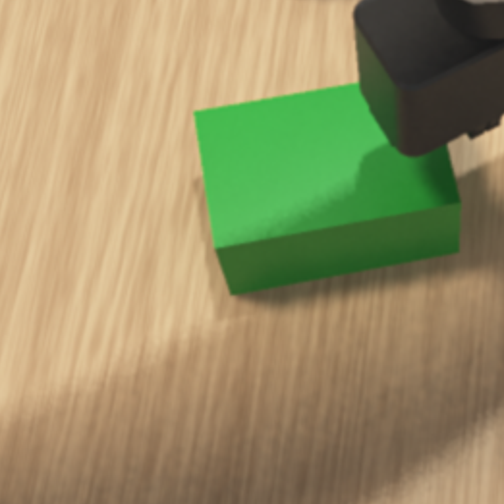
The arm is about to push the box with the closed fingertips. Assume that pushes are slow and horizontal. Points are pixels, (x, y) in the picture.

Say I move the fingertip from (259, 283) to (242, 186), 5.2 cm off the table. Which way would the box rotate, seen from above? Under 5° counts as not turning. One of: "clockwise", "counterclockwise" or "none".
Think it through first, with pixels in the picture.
In the picture, it goes mostly up.
The center of mass is at (329, 183). Projected to the push's height, it's at (326, 162).
The push's line passes left of the center of mass.
Pushing up, left of the center of mass, turns it clockwise.
Answer: clockwise
